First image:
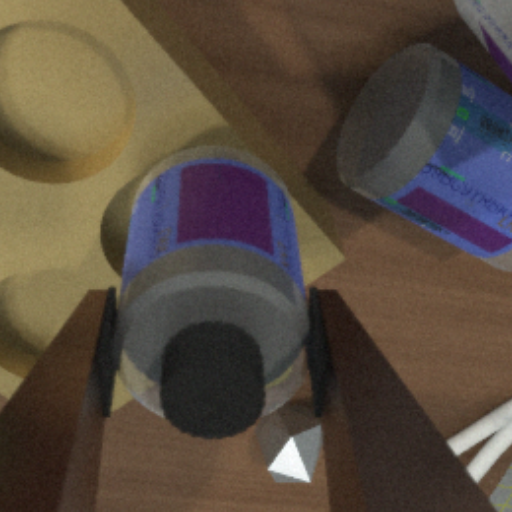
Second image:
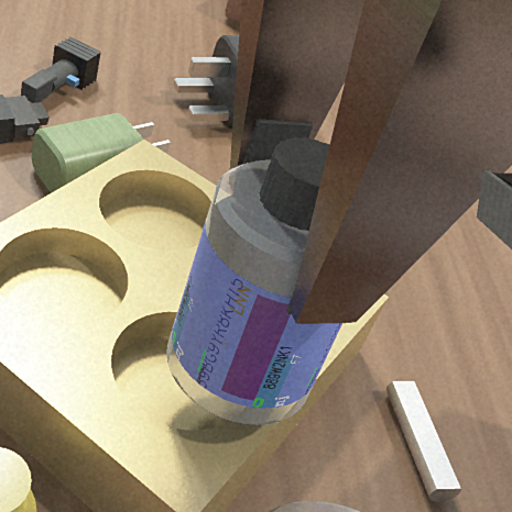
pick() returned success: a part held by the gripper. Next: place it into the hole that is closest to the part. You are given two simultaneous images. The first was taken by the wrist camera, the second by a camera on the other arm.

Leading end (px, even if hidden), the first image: (212, 216)
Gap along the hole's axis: 9.0 mm
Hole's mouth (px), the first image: (178, 235)

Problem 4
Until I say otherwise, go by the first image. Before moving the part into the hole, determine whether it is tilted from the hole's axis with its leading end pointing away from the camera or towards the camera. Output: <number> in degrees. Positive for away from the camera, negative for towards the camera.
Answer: 2.2

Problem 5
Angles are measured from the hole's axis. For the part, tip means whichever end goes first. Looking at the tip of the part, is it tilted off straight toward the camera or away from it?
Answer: Away
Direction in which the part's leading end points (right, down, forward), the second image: [-0.21, 0.79, 0.57]
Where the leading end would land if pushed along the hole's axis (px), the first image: (210, 197)
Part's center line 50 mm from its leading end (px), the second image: (291, 227)
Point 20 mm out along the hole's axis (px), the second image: (198, 320)
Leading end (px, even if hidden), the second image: (236, 369)

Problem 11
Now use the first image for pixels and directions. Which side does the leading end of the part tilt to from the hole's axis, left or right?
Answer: Right

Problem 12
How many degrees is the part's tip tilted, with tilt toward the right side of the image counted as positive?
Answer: 3.6°

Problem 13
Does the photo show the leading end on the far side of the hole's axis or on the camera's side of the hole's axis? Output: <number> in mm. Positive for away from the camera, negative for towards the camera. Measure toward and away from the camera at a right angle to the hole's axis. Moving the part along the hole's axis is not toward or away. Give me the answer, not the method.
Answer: -10.7

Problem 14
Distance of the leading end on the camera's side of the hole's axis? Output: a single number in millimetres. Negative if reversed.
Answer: 10.7
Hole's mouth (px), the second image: (183, 367)
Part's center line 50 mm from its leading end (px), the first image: (212, 339)
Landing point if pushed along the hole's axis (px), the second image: (228, 389)
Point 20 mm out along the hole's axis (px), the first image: (181, 280)
